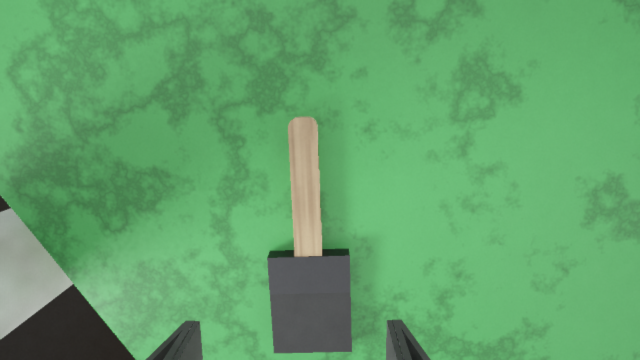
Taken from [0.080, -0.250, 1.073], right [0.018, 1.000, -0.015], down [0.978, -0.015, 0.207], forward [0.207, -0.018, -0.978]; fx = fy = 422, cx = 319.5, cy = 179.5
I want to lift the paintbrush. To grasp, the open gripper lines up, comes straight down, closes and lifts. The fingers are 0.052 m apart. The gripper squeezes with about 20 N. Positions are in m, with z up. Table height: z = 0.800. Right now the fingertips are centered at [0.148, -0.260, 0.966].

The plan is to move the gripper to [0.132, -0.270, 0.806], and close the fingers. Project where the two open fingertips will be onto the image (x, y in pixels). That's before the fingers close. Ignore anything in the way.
[256, 173] and [336, 172]

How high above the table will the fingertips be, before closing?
0.006 m

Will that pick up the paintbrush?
Yes
